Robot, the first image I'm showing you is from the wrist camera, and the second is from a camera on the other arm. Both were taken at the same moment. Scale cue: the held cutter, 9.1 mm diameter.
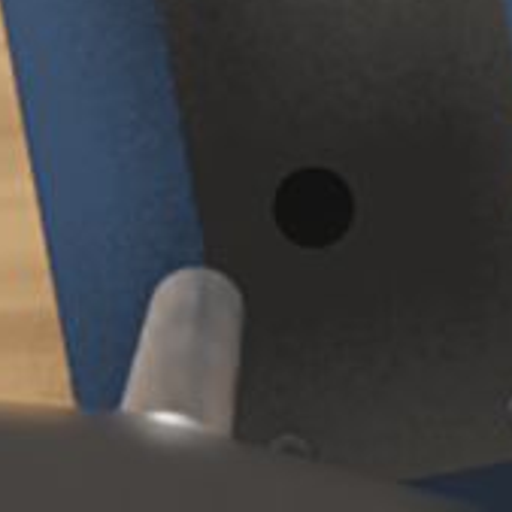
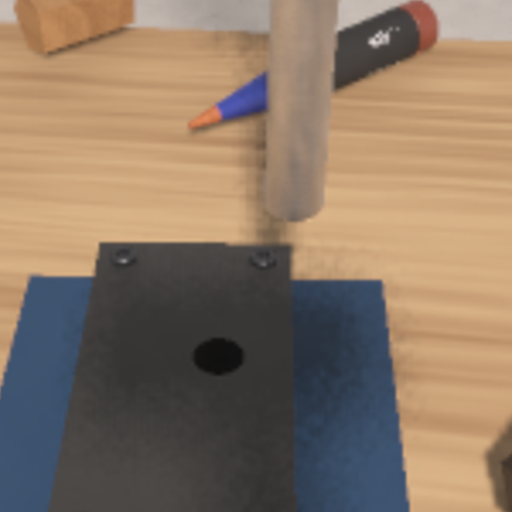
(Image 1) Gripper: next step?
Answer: Shift the held cutter 11.5 mm right and 3.3 mm up in the image. Then guide it straight in.

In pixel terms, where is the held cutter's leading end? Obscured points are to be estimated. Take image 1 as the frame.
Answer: (197, 312)

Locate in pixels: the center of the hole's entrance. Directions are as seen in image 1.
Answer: (314, 207)

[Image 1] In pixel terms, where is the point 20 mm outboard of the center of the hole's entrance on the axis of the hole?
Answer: (315, 248)

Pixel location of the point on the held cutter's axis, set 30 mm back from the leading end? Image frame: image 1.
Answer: (178, 409)

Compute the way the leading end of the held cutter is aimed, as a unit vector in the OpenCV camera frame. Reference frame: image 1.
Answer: [0.00, 0.00, 1.00]

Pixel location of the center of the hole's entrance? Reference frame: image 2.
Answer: (218, 356)

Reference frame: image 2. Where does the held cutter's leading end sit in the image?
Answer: (293, 207)

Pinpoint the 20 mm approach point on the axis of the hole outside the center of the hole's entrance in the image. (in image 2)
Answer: (217, 270)

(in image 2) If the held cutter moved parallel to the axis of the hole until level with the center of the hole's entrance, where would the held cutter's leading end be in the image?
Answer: (286, 353)

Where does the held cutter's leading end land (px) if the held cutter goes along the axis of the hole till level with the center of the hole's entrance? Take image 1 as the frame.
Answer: (211, 237)
